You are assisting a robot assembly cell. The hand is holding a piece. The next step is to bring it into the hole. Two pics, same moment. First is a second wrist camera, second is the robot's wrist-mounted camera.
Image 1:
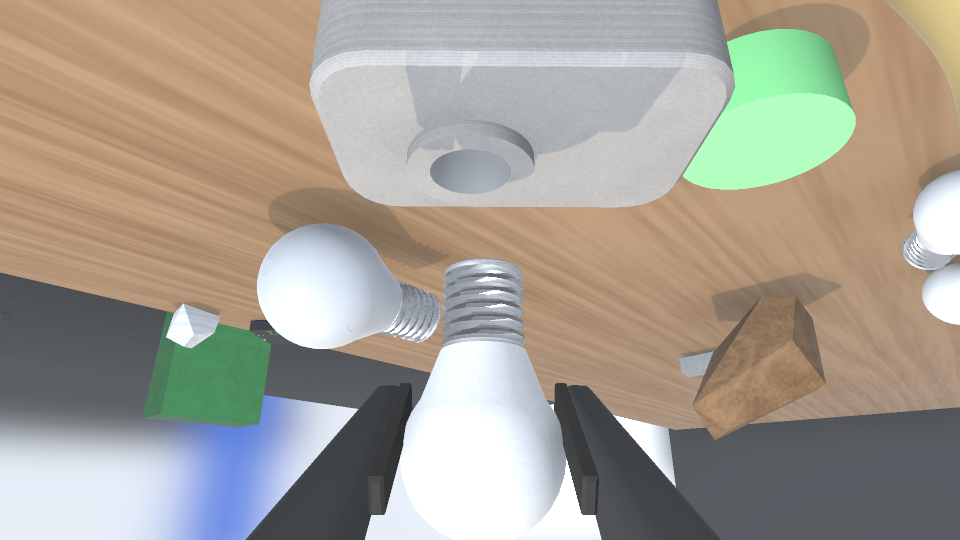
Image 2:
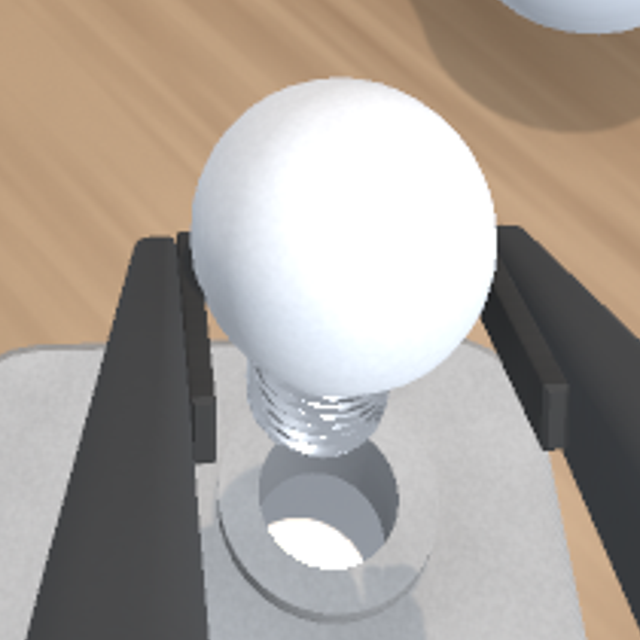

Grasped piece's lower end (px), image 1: [483, 272]
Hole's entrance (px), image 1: [470, 173]
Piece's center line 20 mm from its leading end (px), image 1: [483, 367]
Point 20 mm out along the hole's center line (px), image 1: [469, 256]
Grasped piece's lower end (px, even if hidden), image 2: [316, 389]
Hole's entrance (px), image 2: [328, 493]
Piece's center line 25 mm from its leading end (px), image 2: [333, 285]
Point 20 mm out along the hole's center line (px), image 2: [341, 428]
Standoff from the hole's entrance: 21.8 mm
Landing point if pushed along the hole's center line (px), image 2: [303, 461]
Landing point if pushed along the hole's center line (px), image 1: [483, 182]
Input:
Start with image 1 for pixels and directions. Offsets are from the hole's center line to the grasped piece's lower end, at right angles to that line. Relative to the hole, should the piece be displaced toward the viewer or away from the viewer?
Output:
Toward the viewer
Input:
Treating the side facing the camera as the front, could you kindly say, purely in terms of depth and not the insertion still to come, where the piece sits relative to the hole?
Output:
Behind it
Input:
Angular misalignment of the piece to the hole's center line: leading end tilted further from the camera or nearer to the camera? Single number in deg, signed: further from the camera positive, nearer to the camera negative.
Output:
-1
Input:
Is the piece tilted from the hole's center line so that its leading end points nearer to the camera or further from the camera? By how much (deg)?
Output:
Nearer, 1°
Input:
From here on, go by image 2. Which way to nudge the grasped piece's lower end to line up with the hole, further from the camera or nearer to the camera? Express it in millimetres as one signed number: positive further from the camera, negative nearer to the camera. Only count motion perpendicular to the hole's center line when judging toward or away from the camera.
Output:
-3.0
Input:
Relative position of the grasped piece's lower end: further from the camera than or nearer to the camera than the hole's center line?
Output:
Further
